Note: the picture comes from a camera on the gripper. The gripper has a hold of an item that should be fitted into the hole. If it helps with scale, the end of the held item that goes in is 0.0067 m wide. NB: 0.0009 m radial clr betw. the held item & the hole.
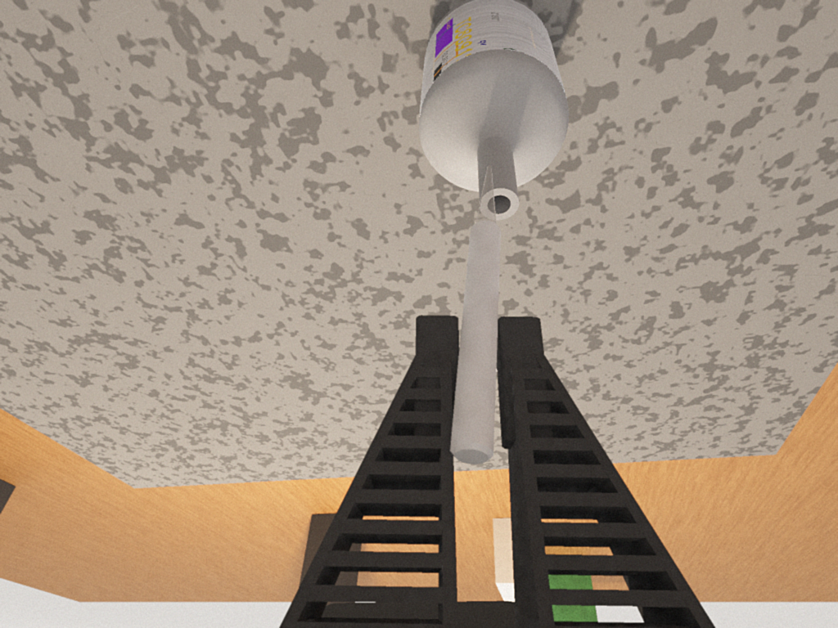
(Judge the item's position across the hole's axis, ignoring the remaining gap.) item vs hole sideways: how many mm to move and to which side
2.3 mm, right

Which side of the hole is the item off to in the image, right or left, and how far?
Left, 2.3 mm

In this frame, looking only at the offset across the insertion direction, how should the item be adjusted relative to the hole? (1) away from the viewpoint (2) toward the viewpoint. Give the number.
1

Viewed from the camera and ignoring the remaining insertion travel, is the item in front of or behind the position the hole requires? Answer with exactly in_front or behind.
in_front

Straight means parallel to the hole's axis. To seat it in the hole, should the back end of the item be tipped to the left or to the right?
right

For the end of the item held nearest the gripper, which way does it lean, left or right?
left

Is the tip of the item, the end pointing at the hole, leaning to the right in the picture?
Yes
